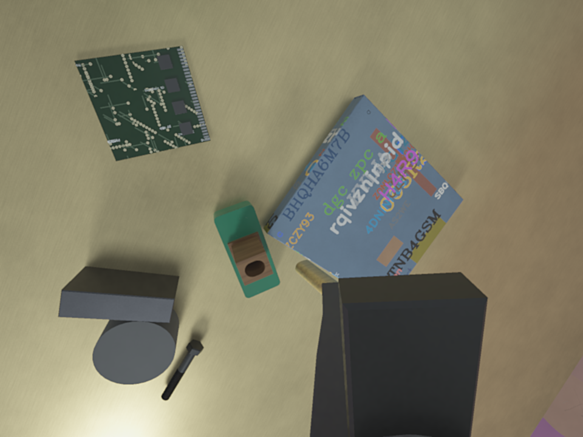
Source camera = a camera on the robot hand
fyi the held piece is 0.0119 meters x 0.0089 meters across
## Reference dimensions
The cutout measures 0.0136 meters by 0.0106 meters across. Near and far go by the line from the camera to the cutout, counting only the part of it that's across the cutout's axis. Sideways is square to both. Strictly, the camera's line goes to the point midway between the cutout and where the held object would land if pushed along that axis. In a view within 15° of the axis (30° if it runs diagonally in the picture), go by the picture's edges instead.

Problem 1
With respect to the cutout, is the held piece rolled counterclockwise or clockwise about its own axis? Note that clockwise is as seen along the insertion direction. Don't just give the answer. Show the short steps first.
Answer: Across its leading end, its midline runs from [295, 268] to [309, 264]
Matched to the cutout, that would run from [296, 269] to [309, 262]
So it's rolled about 11° clockwise
=> clockwise
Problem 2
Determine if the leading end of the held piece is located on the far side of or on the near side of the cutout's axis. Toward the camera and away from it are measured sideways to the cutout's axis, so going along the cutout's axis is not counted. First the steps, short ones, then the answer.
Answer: Leading end at [302, 266], cutout at [255, 268]
Gap along the axis ≈ 3.1 mm
Pushed straight in, it lands at [301, 264]
Its miss has a component of 20.9 px to the far side
Scale that way ≈ 1.33 px/mm
Offset = 20.9 / 1.33 = 15.7 mm
=> far side
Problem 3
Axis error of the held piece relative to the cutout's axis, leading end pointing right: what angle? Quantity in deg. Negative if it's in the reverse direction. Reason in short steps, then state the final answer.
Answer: Leading end at [302, 266]
20 mm back along its center line: [317, 278]
If it were straight, that would be at [313, 279]
The difference has a component of 4.3 px right
At about 1.64 px/mm, that's 4.3 / 1.64 = 2.6 mm
Its back end leans asin(2.6 / 20) = 7° that way, so its leading end points left
=> -7
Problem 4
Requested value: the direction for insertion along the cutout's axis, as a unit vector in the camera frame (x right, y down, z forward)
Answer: [-0.29, -0.25, 0.92]
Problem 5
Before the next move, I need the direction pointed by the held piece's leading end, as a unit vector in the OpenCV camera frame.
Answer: [-0.42, -0.21, 0.89]
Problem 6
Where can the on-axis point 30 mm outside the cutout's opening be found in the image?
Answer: [264, 291]
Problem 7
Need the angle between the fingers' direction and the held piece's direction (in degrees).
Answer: 30°
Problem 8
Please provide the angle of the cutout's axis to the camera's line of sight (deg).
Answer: 27°
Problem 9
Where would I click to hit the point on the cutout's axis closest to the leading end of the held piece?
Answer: [255, 270]
